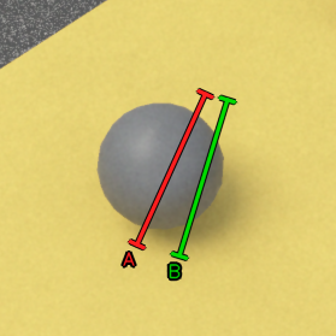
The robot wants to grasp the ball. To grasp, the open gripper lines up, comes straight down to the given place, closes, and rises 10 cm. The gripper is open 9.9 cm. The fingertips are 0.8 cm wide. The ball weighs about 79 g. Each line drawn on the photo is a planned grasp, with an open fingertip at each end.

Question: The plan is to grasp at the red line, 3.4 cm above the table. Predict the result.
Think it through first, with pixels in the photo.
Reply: Open fingertips: (136, 244) and (205, 94)
Way in: clear.
The fingers overlap it by 2.9 cm from their tips.
Width at the pads: 6.1 cm
Once gripped, the pads press on it about 10° from head-on.
Weight: about 79 g
Center of mass: (160, 166), 0.7 cm horizontally from the middle of where it's gripped
The pads can hold that.
Answer: It's held firmly, and lifts cleanly.
